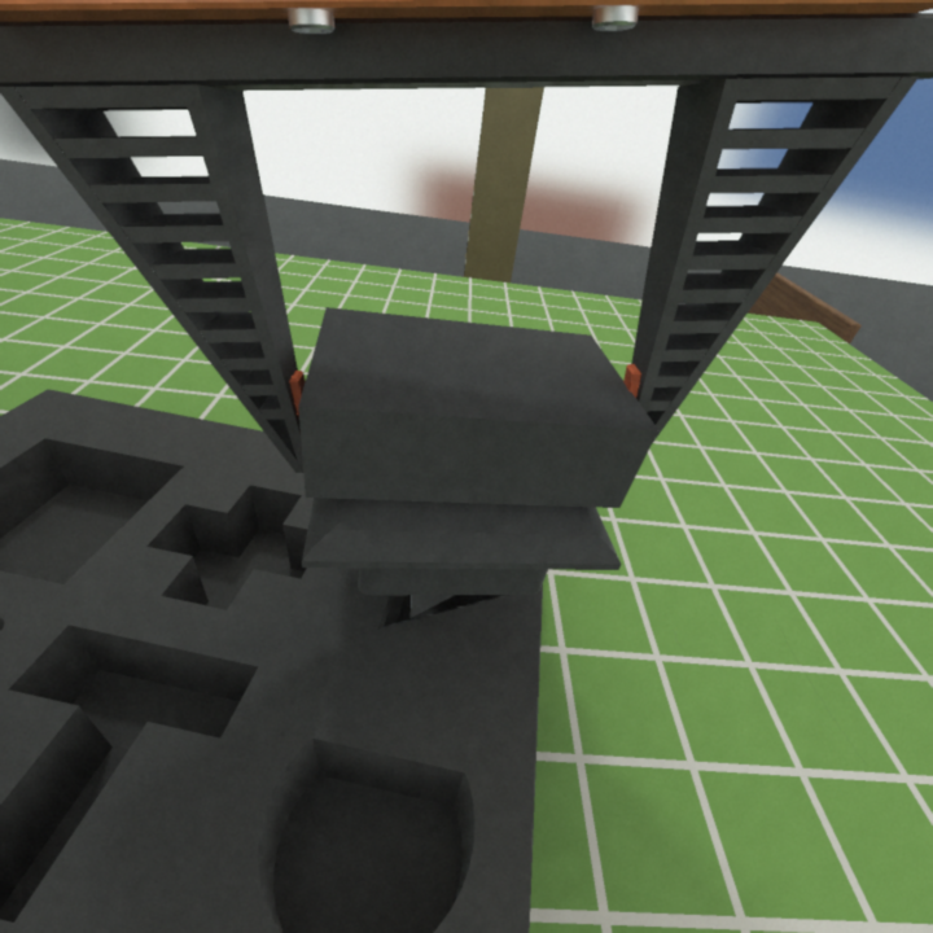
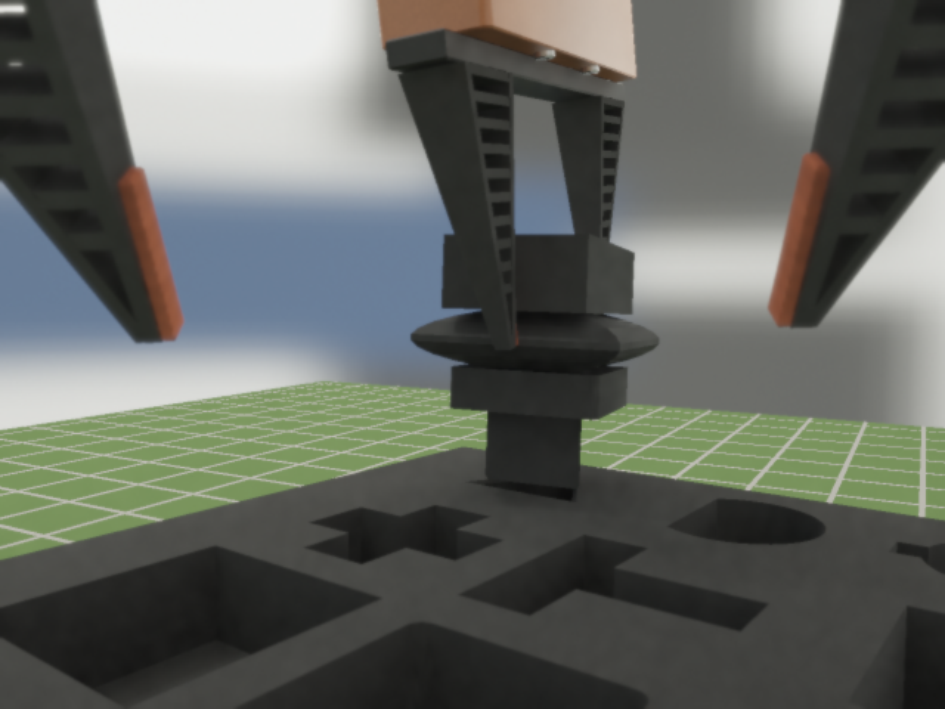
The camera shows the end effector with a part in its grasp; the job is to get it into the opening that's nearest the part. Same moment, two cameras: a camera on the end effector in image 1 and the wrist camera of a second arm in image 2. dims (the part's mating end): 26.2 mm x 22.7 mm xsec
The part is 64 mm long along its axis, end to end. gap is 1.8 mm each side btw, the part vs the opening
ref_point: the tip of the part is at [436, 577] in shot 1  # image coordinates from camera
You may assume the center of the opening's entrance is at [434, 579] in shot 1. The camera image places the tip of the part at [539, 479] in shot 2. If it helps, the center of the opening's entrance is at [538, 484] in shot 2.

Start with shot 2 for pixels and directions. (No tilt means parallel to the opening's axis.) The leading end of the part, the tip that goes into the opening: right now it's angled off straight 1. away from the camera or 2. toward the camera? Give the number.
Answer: 2
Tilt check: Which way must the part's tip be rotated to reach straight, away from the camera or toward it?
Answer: The tip must be rotated 1.6° away from the camera.
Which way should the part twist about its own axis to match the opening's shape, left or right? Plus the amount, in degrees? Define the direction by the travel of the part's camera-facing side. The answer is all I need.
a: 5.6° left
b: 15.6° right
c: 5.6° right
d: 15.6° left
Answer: d
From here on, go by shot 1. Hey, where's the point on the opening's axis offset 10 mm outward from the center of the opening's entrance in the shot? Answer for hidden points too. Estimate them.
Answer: [437, 555]
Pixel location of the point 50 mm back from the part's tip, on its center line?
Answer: [464, 426]
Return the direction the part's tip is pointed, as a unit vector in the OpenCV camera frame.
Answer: [-0.16, 0.76, 0.63]
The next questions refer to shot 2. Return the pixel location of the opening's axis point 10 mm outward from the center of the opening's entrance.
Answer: [538, 448]
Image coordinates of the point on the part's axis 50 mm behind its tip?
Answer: [545, 297]
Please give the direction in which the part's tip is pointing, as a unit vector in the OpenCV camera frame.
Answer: [-0.03, 1.00, 0.03]
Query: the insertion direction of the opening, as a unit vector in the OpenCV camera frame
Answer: [-0.01, 1.00, 0.05]
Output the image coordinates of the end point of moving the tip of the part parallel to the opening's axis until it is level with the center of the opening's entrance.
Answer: [539, 484]
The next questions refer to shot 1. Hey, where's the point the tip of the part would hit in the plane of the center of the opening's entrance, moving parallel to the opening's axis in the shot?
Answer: [435, 580]
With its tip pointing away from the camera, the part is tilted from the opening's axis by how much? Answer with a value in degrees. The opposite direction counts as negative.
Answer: 0.6
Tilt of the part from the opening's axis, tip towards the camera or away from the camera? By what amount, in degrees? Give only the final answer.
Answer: Away, 0.6°
